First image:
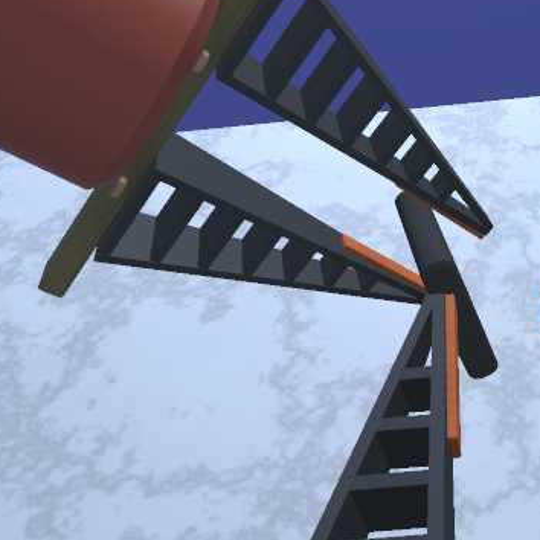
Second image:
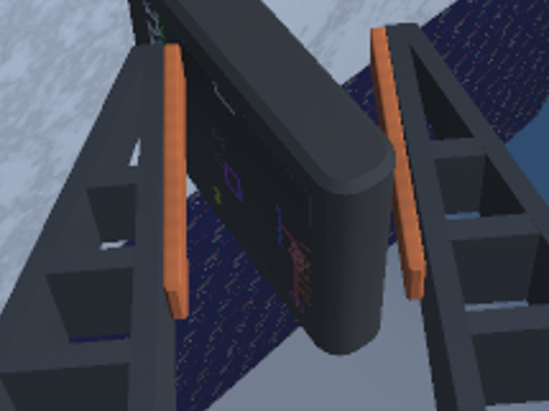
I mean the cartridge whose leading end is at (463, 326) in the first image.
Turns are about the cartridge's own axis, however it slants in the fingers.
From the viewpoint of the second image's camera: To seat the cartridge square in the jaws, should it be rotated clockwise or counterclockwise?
clockwise

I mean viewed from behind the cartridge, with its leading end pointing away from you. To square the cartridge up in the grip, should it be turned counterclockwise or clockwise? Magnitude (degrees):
clockwise, 30°

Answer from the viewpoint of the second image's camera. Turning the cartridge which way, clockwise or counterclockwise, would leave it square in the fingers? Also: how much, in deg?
clockwise, 30°

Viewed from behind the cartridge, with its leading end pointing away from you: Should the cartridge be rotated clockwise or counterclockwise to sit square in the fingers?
clockwise

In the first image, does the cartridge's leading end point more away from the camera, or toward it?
toward
